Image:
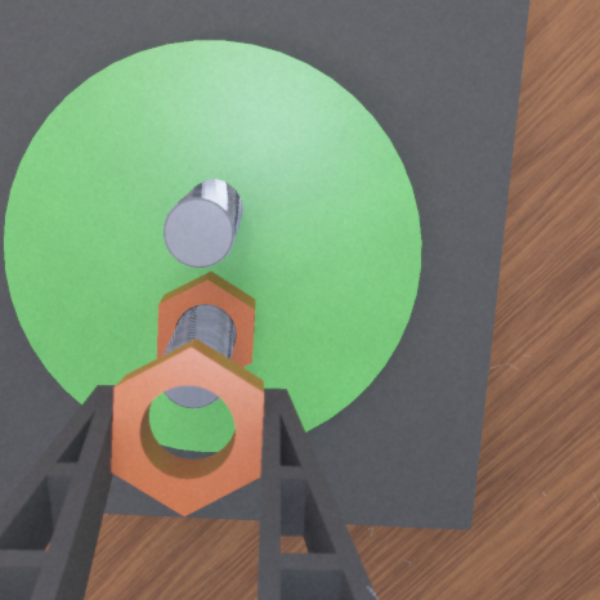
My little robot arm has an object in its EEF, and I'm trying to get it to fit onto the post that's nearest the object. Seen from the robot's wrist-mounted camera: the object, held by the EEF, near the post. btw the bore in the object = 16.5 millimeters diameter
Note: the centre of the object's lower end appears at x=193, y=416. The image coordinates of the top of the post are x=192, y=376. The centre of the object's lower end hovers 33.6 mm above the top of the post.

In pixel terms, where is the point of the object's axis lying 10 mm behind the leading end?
x=189, y=427
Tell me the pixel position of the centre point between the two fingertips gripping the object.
x=193, y=407
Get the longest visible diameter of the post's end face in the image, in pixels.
65 px
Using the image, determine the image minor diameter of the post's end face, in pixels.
61 px
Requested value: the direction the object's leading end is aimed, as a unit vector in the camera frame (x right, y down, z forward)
[-0.05, -0.07, 1.00]
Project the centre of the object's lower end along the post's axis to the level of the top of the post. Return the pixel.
x=206, y=366
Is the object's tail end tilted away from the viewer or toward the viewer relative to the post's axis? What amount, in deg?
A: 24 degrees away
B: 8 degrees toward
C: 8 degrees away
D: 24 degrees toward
B
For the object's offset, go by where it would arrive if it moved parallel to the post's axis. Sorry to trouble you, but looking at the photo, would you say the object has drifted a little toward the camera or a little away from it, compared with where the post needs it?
toward
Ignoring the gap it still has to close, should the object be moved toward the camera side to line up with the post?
No
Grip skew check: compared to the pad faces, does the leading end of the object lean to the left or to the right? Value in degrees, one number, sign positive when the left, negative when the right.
+1
